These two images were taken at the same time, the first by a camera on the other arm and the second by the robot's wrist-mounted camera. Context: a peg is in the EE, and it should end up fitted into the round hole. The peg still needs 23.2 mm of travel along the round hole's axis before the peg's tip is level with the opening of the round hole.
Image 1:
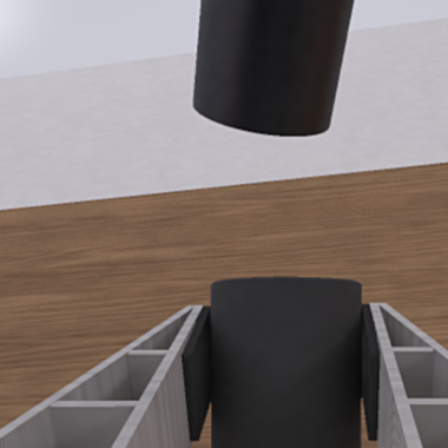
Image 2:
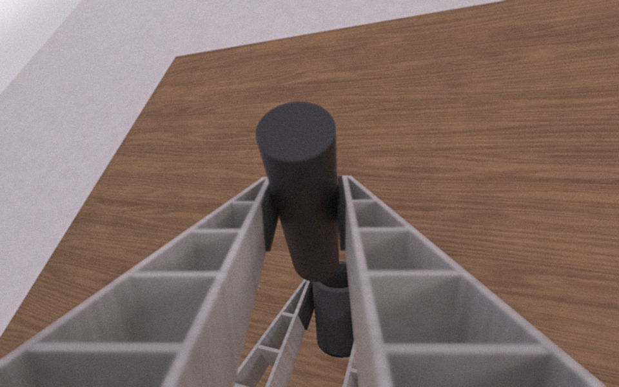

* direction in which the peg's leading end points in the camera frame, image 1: [-0.15, 0.81, 0.56]
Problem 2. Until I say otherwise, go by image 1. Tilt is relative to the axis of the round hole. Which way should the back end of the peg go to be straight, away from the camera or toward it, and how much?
Away from the camera, 33.2 degrees.
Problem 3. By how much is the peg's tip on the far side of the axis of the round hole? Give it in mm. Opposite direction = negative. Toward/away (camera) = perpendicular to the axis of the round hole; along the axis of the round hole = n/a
-22.7
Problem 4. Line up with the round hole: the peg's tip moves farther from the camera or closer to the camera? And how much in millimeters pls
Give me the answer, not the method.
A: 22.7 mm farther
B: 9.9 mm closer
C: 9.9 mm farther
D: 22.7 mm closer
A
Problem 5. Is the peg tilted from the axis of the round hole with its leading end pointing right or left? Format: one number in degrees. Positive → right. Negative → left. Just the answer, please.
-8.6
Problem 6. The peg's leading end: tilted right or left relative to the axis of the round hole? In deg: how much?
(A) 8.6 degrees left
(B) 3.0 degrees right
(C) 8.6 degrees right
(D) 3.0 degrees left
A
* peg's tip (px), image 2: [315, 259]
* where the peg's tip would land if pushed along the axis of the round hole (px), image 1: [262, 270]
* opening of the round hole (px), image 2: [338, 275]
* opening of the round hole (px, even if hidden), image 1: [286, 283]
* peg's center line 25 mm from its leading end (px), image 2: [311, 233]
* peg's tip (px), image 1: [262, 113]
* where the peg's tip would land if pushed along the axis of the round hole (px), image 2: [318, 302]
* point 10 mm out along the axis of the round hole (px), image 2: [338, 258]
